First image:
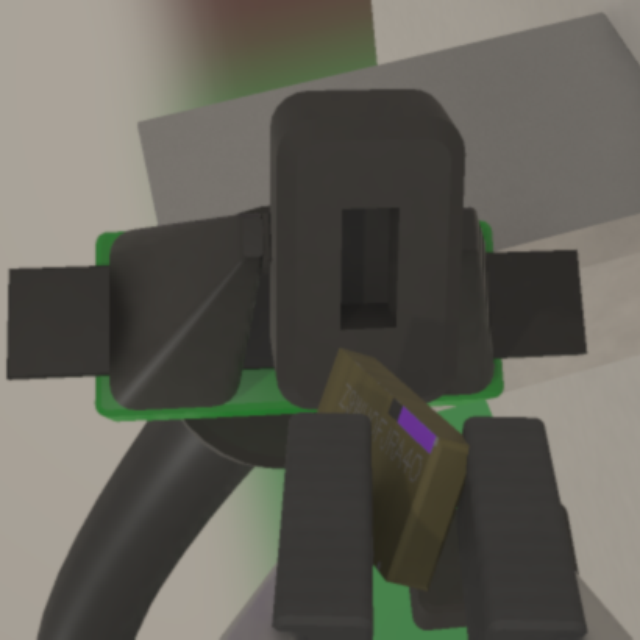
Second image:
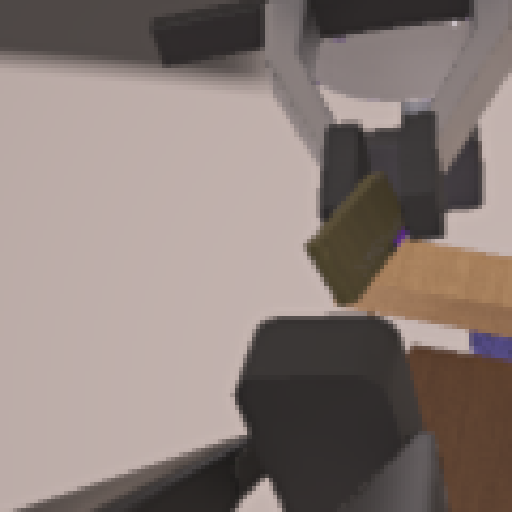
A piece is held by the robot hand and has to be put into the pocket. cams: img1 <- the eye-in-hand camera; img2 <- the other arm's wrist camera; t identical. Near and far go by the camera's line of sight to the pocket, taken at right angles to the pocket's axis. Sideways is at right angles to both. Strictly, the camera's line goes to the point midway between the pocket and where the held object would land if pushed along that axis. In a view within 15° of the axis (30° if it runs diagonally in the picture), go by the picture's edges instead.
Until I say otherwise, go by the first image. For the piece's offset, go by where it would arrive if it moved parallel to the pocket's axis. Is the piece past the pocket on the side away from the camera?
Yes
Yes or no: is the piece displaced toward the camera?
No
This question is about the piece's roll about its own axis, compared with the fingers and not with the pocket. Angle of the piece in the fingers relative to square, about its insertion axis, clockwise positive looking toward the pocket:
+19°
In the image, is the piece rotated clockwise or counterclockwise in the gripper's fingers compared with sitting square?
clockwise
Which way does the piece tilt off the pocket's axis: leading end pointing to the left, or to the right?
Left
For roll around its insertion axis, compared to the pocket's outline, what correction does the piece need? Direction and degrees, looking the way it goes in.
Counterclockwise 22°
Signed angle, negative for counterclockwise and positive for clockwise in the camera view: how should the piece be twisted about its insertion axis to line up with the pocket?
-22°
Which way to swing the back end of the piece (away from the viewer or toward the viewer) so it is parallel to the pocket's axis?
Away
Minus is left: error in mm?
-8.8 mm
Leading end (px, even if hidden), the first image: x=334, y=409
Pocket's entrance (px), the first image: x=369, y=269
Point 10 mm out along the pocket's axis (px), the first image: x=380, y=300
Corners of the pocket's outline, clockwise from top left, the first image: x=342, y=209, x=399, y=207, x=396, y=327, x=340, y=329
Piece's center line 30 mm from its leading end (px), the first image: x=426, y=508
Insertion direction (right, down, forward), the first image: [-0.13, -0.26, 0.96]
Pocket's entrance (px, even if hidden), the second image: x=349, y=397
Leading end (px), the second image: x=329, y=276
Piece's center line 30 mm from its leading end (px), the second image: x=387, y=205
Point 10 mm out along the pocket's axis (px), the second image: x=359, y=356
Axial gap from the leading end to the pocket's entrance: 25.1 mm
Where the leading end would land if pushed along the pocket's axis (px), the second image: x=300, y=371
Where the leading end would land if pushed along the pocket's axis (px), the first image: x=314, y=316
